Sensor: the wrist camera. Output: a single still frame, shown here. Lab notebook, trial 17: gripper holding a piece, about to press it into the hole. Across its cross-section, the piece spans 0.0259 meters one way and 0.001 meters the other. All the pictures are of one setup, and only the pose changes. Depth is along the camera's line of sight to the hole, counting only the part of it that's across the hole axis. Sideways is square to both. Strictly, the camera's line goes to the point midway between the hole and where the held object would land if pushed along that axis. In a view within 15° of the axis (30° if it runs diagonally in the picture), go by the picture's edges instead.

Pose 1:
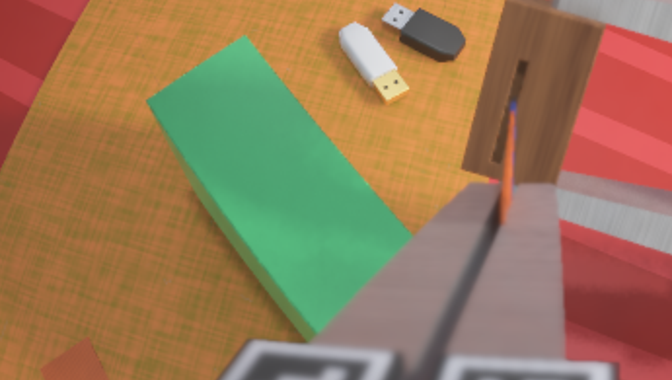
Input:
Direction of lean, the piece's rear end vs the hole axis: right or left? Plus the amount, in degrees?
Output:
Right, 6 degrees
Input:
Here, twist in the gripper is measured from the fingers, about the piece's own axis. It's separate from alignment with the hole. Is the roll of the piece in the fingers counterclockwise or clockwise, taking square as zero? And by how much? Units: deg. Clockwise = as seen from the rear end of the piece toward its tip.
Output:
Clockwise, 3 degrees
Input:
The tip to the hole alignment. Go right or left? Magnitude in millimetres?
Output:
Left, 5 mm
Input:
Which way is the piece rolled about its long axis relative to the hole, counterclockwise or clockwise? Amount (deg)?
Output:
Counterclockwise, 13 degrees
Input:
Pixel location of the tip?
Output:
(512, 153)
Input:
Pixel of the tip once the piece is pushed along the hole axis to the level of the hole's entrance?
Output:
(523, 125)

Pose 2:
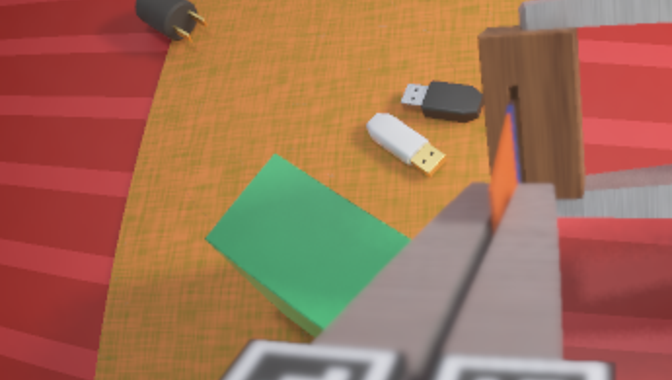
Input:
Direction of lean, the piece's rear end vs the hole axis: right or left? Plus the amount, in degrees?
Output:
Right, 4 degrees
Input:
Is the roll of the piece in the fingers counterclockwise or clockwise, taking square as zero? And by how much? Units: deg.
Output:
Counterclockwise, 5 degrees
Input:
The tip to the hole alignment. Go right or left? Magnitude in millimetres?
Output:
Left, 2 mm
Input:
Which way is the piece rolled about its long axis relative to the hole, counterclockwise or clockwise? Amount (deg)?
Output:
Counterclockwise, 1 degree
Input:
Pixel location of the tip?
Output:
(517, 157)
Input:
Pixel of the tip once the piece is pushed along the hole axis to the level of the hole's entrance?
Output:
(531, 120)

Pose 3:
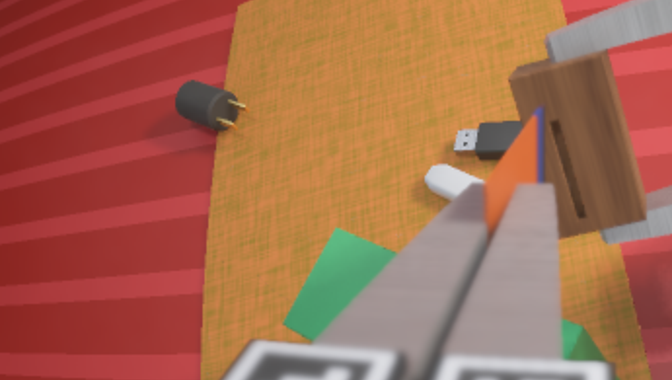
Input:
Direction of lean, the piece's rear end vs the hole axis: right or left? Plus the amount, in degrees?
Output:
Left, 3 degrees
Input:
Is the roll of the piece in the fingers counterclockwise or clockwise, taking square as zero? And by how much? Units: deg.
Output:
0 degrees
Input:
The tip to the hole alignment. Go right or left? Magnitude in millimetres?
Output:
Right, 6 mm
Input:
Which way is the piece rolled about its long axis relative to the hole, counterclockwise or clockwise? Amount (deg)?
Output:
Clockwise, 16 degrees
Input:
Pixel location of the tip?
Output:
(543, 161)
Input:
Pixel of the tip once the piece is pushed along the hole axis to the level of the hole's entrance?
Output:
(555, 130)

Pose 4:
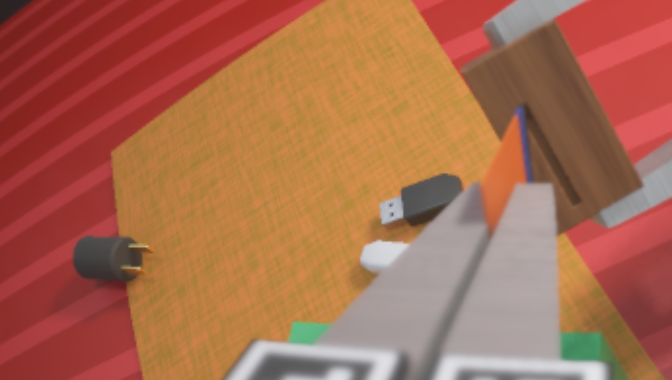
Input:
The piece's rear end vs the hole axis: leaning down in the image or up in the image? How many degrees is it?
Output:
Down, 7 degrees
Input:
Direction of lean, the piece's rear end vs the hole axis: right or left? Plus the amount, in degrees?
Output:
Left, 12 degrees
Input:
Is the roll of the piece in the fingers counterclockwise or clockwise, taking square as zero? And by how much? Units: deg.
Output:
Counterclockwise, 7 degrees
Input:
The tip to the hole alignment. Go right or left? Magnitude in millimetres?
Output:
Right, 6 mm
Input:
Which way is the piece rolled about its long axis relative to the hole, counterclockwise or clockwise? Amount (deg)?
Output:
Clockwise, 22 degrees
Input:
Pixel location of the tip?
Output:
(529, 160)
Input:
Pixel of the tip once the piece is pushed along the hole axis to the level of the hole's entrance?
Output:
(525, 153)
